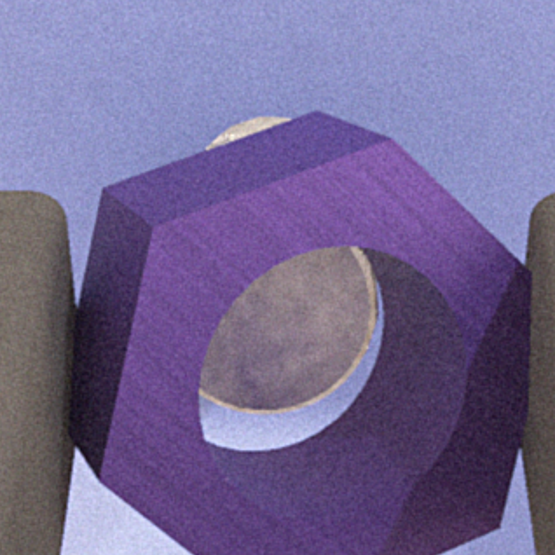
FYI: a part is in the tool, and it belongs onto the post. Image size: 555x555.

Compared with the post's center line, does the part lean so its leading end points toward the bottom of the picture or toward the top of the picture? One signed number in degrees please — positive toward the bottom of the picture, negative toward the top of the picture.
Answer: 0
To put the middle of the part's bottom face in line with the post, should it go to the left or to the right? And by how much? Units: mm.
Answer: 0.1 mm left
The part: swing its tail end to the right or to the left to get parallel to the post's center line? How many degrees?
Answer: 19° left
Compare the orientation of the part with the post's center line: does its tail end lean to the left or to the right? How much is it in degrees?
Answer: 19° right
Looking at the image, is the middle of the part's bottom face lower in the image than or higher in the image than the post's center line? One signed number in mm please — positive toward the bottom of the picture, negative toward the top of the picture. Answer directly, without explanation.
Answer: 0.1
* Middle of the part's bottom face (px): (265, 329)
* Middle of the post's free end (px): (263, 308)
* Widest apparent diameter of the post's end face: 224 px
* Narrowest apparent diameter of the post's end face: 216 px
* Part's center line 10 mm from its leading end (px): (334, 384)
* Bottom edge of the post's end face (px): (264, 416)
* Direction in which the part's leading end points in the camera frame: [-0.32, -0.18, 0.93]
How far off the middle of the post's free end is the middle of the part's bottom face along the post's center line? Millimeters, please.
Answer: Unclear when looking along the axis: probably 0 to 11 mm. A look from the side would settle it.
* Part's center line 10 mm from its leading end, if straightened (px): (261, 388)
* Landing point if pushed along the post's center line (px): (266, 311)
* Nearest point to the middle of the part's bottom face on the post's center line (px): (262, 326)
